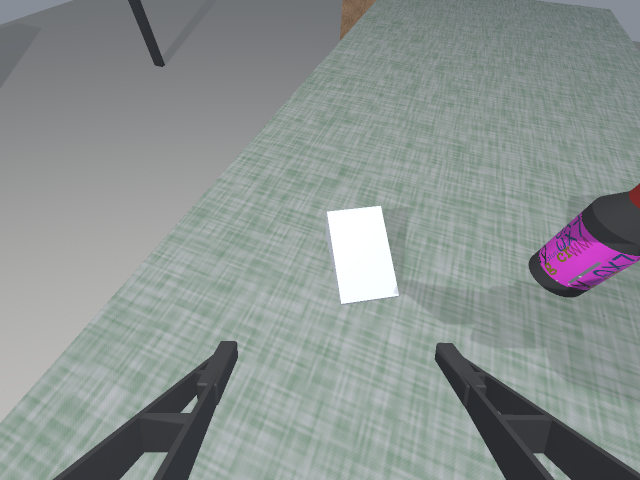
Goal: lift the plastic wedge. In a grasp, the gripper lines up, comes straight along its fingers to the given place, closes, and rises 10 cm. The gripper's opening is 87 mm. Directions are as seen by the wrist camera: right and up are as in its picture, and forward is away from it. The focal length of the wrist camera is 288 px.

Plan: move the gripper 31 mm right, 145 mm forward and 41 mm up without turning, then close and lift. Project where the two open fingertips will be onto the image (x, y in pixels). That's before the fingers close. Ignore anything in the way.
[314, 247] and [406, 248]

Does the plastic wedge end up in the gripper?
Yes
